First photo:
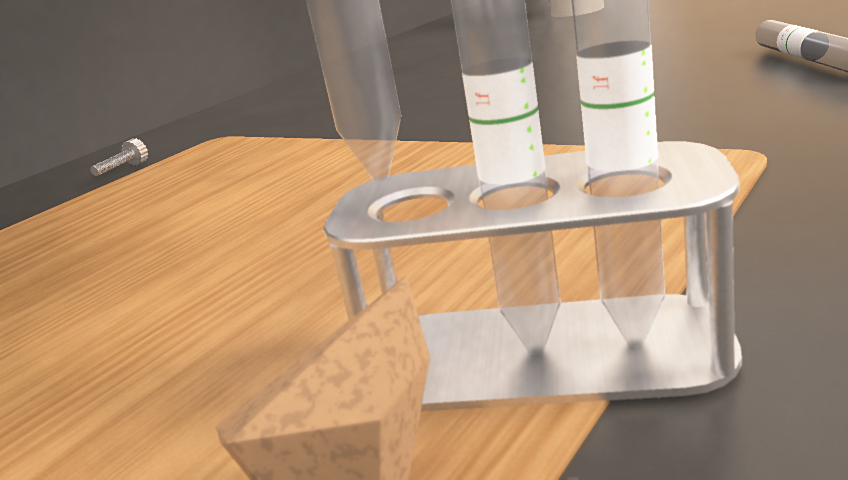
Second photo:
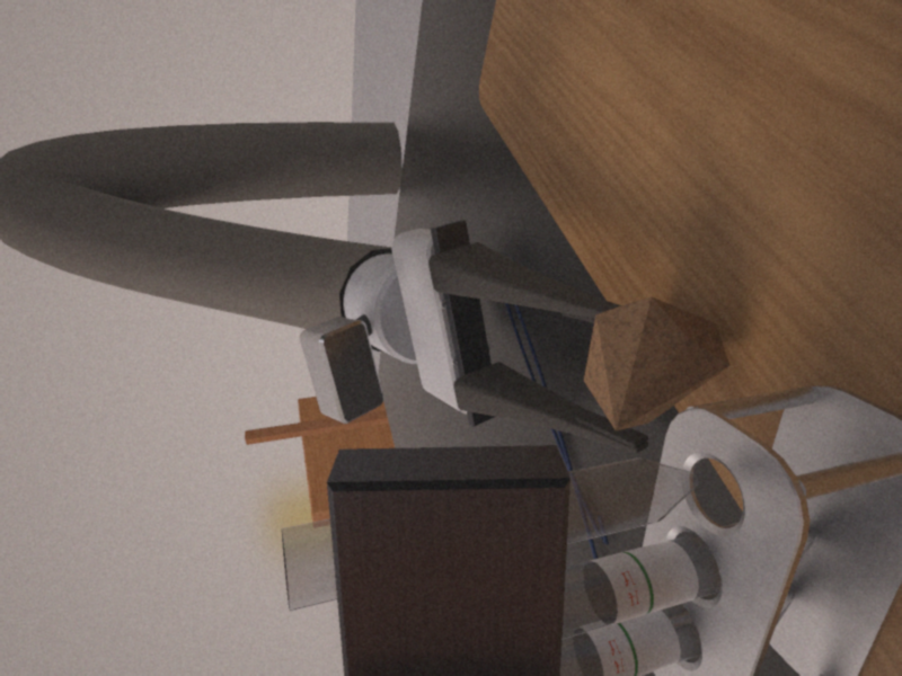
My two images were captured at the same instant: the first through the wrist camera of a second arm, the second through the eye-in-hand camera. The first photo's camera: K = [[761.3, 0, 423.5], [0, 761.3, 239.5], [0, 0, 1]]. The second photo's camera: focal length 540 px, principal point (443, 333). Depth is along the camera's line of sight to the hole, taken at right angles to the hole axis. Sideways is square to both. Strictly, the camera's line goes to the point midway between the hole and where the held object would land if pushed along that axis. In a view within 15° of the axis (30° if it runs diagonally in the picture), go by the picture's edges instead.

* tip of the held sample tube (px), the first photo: (380, 178)
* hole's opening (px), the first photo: (411, 203)
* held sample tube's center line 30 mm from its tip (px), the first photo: (352, 44)
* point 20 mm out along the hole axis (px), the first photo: (394, 118)
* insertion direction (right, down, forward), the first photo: [0.17, 0.90, 0.40]
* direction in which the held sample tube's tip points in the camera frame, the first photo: [0.18, 0.90, 0.40]
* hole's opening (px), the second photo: (711, 493)
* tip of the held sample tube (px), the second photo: (692, 479)
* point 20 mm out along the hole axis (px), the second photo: (642, 509)
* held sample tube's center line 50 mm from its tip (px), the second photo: (498, 522)
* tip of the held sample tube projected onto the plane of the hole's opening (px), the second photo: (715, 474)
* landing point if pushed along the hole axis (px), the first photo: (386, 206)

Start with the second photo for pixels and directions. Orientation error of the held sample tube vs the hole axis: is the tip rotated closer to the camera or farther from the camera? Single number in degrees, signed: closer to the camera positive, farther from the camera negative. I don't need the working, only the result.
0

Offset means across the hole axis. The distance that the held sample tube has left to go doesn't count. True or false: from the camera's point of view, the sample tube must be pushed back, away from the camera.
True

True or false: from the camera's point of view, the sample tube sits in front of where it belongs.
True
